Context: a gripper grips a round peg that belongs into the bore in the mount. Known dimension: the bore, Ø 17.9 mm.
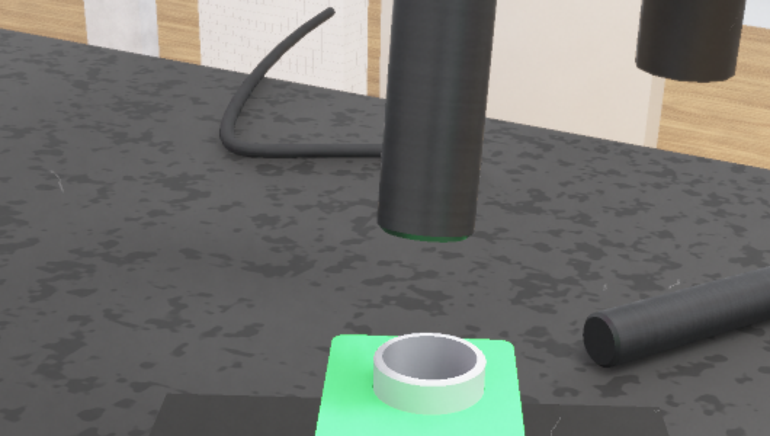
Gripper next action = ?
Swing the round peg's top 3 degrees left and 11 degrees to the near side, pivoting on its leading end. Shift the round peg 1.7 mm right and 6.0 mm to the far side. Then guide it straight in.
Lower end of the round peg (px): (425, 233)
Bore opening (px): (430, 357)
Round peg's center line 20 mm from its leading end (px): (435, 116)
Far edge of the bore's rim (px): (430, 335)
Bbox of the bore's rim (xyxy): [382, 335, 477, 379]
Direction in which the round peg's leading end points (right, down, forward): [-0.12, 0.95, 0.28]
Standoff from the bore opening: 27.4 mm
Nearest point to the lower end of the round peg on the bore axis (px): (435, 221)
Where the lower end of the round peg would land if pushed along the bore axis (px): (420, 371)
